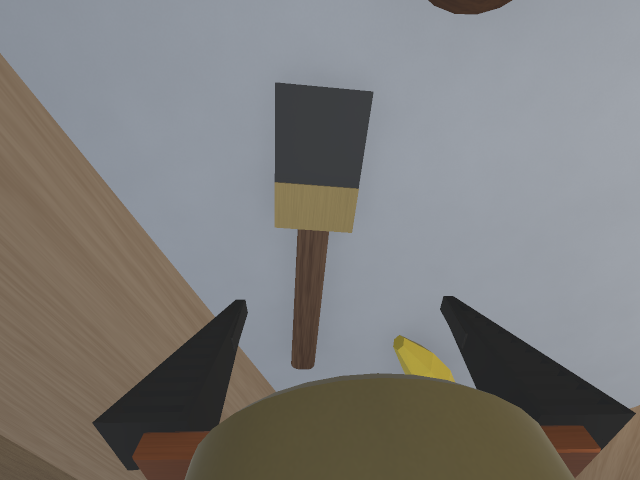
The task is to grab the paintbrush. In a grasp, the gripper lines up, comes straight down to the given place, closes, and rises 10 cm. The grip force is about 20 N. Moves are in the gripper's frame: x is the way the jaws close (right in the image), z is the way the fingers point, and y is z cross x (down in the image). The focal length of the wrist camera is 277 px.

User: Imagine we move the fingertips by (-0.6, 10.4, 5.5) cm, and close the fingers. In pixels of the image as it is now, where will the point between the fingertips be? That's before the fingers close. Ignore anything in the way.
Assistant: (327, 357)

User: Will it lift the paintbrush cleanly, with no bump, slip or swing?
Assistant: Yes.

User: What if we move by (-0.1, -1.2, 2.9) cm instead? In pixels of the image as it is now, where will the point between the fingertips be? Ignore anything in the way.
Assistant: (337, 247)

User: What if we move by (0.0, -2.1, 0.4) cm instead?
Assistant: (344, 257)

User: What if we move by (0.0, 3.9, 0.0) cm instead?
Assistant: (342, 362)

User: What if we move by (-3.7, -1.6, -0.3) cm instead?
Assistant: (253, 279)

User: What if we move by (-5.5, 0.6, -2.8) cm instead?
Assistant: (196, 373)

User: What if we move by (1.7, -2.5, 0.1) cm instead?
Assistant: (387, 254)

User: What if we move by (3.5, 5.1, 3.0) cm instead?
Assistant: (394, 332)
